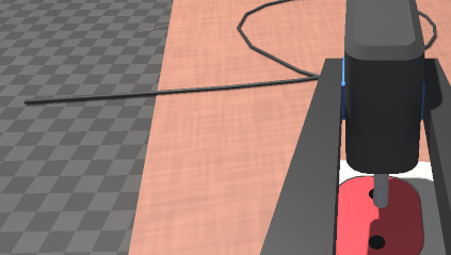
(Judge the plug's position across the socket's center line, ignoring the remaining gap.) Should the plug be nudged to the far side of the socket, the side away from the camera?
No

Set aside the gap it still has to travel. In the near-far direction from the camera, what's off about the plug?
It's too far from the camera.

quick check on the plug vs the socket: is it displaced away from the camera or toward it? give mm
away from the camera, 5 mm

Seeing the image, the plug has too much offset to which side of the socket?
The right
